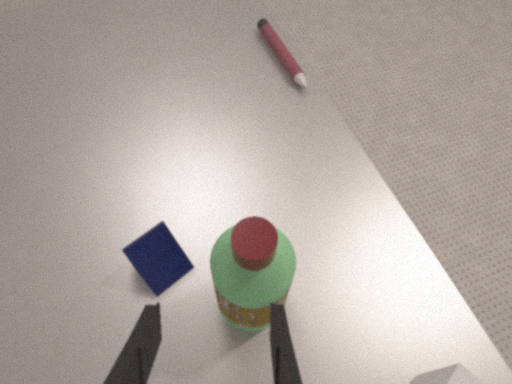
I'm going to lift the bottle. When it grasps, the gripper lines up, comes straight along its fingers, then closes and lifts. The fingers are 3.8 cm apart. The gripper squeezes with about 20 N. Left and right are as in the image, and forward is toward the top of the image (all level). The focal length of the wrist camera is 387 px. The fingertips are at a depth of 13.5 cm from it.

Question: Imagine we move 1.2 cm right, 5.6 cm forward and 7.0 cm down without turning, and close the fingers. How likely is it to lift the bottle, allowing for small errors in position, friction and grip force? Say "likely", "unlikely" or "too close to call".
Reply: too close to call

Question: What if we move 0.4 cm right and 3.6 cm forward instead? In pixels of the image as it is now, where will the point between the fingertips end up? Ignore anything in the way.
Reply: (231, 227)

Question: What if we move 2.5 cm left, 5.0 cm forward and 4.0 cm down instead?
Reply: (177, 236)

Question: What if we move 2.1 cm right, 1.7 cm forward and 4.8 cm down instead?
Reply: (268, 307)
